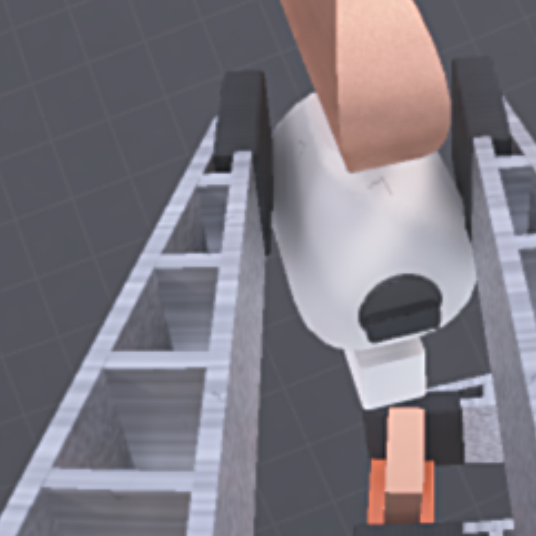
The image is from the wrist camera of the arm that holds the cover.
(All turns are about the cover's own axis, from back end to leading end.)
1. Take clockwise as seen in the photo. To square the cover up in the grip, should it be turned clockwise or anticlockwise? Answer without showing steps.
clockwise
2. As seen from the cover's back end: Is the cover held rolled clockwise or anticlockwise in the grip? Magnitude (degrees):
anticlockwise, 12.7°
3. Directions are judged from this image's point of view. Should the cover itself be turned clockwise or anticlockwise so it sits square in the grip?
clockwise
